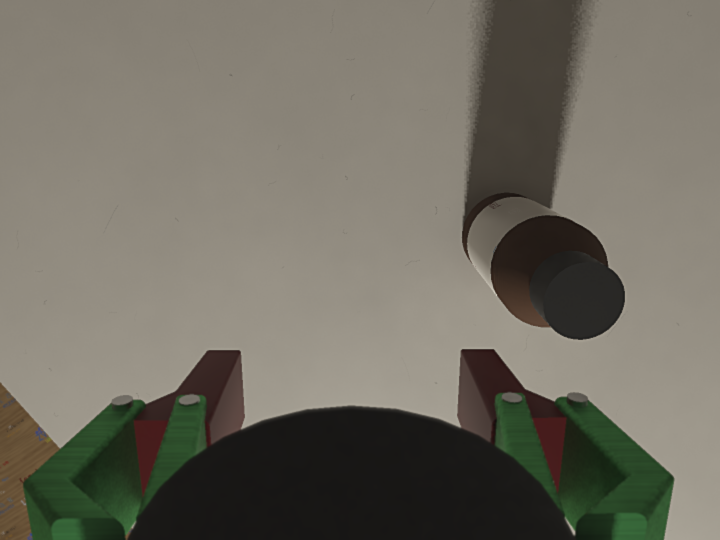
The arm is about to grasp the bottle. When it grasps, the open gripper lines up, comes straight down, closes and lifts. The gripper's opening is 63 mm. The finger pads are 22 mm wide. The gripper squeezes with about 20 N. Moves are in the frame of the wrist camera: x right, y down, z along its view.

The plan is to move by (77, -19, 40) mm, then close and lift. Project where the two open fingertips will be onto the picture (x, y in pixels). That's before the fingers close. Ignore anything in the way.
(478, 310) and (651, 309)

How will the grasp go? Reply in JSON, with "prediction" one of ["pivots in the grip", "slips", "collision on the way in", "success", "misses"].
{"prediction": "success"}
